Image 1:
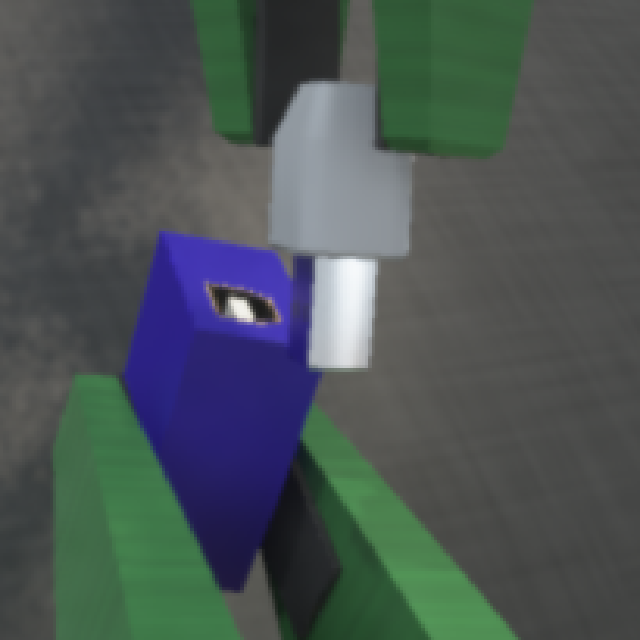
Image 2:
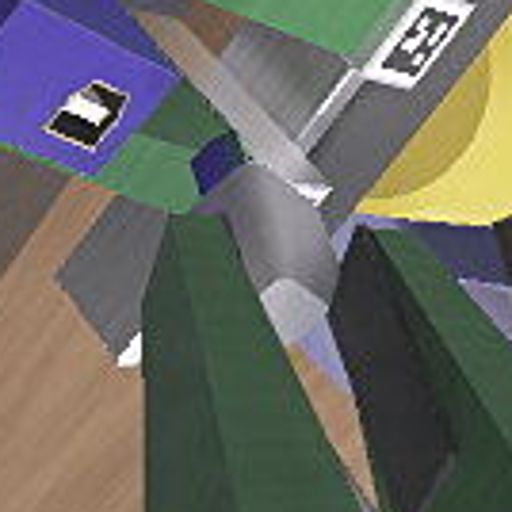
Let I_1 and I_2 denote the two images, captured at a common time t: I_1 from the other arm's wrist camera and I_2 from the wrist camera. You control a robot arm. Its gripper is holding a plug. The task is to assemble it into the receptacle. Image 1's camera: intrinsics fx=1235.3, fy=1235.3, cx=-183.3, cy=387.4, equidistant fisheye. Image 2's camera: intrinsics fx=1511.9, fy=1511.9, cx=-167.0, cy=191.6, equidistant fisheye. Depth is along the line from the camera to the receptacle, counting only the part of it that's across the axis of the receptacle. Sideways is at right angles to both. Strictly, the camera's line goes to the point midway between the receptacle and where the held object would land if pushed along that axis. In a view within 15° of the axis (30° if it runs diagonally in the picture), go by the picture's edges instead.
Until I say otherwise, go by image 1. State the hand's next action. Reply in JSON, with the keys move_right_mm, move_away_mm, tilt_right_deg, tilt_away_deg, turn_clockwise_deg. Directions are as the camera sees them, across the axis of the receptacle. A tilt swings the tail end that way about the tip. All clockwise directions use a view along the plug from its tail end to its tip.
{"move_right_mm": -11.7, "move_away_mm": 18.4, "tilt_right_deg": 13, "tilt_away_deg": -16, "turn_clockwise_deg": 0}
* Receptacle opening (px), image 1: [243, 304]
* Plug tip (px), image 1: [328, 364]
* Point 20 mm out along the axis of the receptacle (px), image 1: [285, 155]
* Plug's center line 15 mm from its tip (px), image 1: [338, 226]
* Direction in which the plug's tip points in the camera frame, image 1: [-0.02, 0.98, 0.19]
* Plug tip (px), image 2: [229, 156]
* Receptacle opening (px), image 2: [90, 113]
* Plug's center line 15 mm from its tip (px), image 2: [255, 230]
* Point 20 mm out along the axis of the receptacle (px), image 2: [171, 223]
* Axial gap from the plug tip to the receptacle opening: 4.2 mm
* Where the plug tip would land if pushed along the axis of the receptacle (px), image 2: [213, 136]
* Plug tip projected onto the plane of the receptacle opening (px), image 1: [317, 397]

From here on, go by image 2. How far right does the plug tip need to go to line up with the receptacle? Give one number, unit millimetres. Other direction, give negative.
-10.5

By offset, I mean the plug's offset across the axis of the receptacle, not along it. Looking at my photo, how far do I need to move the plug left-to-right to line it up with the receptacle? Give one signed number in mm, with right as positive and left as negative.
-10.5 mm

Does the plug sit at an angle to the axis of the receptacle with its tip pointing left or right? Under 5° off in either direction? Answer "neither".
Right
